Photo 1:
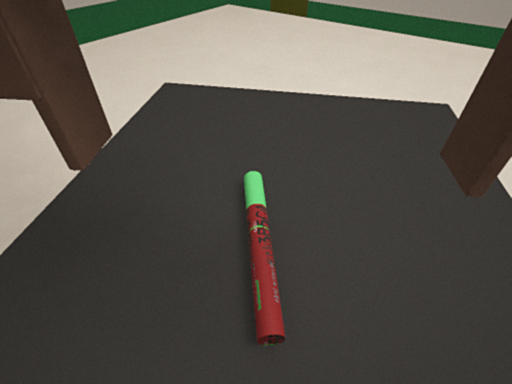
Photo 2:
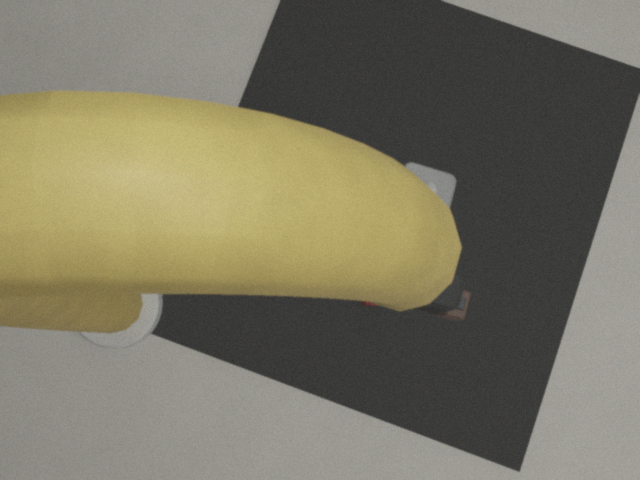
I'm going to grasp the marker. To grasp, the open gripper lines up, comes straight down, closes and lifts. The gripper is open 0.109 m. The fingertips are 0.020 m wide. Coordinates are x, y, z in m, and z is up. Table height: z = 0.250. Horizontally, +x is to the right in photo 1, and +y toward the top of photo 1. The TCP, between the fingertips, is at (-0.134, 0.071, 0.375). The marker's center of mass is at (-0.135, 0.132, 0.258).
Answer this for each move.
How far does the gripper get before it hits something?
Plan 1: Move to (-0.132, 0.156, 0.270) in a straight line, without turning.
All the way
